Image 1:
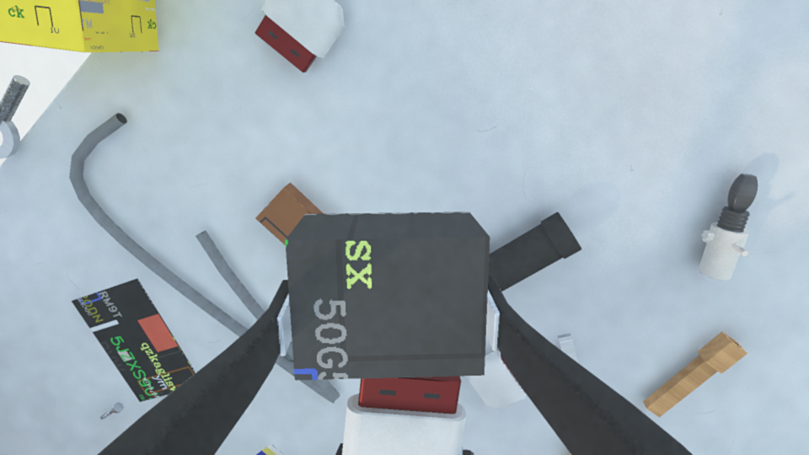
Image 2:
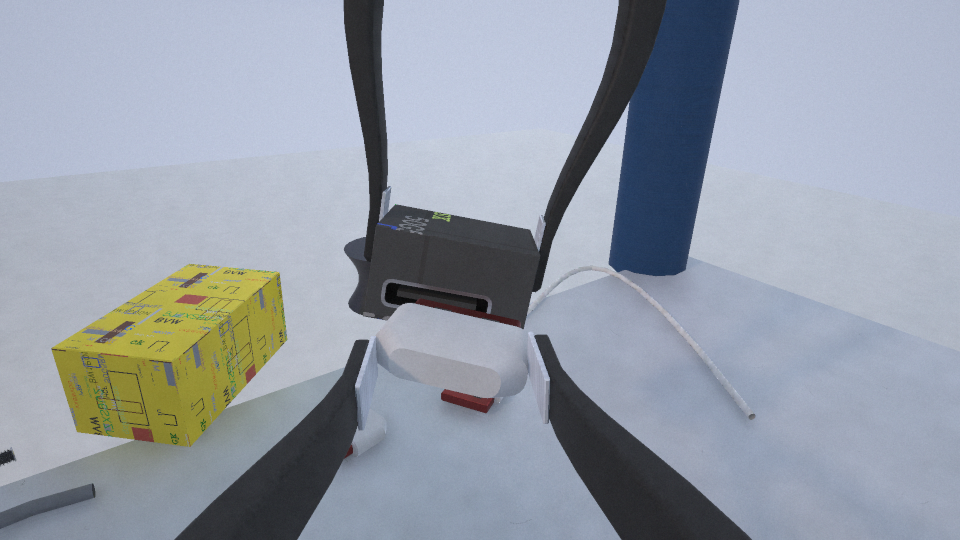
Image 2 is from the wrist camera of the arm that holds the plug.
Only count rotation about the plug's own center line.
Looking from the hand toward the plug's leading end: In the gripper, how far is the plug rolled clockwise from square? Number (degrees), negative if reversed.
11
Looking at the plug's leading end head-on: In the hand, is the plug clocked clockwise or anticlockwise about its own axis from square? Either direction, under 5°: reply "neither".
anticlockwise
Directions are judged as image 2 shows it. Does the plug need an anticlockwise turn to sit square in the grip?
yes
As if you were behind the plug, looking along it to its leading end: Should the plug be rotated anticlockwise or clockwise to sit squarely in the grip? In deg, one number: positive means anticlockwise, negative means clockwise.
11
